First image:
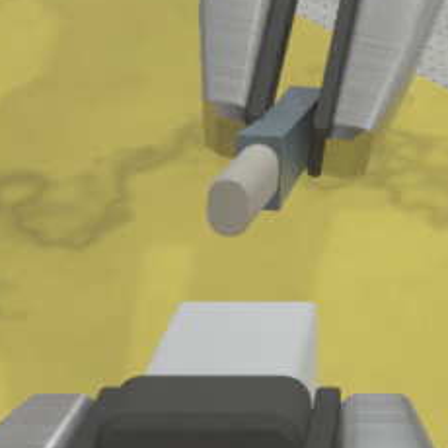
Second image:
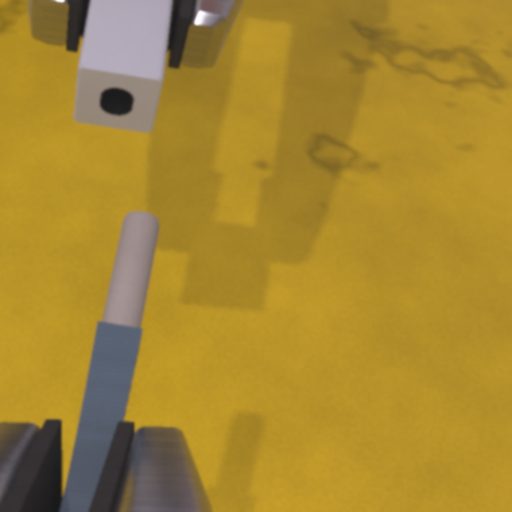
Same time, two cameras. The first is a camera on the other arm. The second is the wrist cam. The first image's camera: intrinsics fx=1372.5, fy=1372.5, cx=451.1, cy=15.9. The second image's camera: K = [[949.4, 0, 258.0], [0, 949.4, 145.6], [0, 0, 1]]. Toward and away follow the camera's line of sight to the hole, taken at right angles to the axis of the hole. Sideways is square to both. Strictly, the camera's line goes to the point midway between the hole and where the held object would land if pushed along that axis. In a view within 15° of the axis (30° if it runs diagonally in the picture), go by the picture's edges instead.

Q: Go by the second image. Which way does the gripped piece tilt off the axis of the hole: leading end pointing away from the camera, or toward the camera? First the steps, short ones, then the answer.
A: Leading end at (142, 221)
30 mm back along its center line: (103, 414)
If it were straight, that would be at (118, 411)
The difference has a component of 5.1 px away from the camera
At about 2.37 px/mm, that's 5.1 / 2.37 = 2.2 mm
Its rear end leans asin(2.2 / 30) = 4° that way, so its leading end points toward the camera
=> Toward

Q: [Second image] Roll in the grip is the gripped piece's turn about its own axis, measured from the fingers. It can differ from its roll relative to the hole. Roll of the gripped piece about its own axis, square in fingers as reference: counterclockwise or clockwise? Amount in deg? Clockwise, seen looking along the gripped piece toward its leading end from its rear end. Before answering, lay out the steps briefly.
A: Across its leading end, its midline runs from (126, 218) to (158, 224)
Square in the fingers, that would run from (126, 220) to (158, 223)
So it's rolled about 8° clockwise
=> Clockwise, 8°

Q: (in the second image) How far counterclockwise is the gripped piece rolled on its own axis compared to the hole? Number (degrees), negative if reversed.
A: 3

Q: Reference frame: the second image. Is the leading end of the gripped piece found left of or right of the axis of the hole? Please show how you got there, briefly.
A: Leading end at (142, 221), hole at (116, 101)
Gap along the axis ≈ 28.5 mm
Pushed straight in, it lands at (159, 77)
Its miss has a component of 39.3 px right
Scale that way ≈ 5.76 px/mm
Offset = 39.3 / 5.76 = 6.8 mm
=> Right

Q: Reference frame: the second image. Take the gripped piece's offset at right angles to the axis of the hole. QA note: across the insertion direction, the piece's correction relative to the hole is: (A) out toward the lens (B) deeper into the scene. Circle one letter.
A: B

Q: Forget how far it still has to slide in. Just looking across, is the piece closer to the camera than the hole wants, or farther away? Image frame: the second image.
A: closer
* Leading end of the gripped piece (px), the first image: (227, 207)
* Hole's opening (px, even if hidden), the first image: (249, 376)
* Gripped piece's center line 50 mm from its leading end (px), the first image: (297, 127)
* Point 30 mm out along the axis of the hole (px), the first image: (283, 270)
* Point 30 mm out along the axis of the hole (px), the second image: (94, 250)
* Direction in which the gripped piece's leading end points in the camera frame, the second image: [0.12, -0.85, 0.51]
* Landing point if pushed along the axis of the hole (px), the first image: (183, 297)

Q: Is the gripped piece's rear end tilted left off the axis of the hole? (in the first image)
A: No

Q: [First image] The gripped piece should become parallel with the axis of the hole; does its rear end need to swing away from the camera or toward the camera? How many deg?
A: Toward, 2°
